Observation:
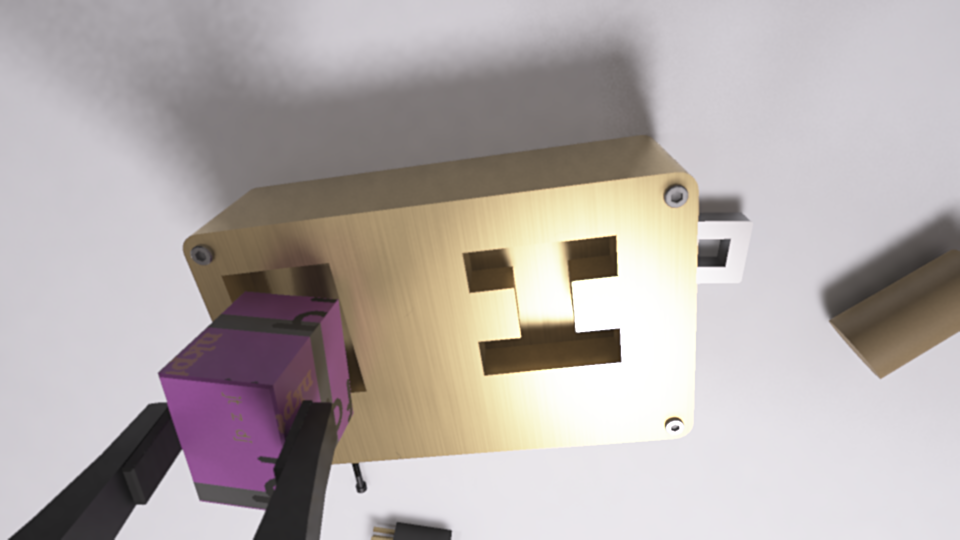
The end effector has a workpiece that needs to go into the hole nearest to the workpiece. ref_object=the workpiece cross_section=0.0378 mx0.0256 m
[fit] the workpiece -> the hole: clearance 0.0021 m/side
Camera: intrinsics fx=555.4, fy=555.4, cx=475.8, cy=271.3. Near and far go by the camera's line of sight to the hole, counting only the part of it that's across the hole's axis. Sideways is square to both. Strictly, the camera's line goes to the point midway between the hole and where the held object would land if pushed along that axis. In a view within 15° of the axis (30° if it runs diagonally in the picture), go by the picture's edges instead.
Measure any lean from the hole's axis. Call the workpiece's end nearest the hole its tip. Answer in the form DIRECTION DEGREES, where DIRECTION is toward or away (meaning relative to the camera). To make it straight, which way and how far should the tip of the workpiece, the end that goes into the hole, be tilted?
away 4

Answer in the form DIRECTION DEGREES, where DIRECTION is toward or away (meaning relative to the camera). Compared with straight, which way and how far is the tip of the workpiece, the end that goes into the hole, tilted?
toward 4

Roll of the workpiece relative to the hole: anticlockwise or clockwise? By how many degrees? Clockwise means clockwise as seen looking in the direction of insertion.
9° clockwise

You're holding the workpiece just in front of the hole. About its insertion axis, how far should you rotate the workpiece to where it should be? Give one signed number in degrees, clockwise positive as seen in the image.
-9°

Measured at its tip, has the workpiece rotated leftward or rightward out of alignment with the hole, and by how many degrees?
Rightward, 5°

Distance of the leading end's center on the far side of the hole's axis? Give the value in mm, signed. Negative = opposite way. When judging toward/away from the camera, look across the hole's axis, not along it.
1.4
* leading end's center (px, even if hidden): (302, 354)
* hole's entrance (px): (297, 336)
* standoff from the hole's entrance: 3.9 mm
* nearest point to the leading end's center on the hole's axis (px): (292, 344)
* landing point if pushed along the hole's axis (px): (307, 346)
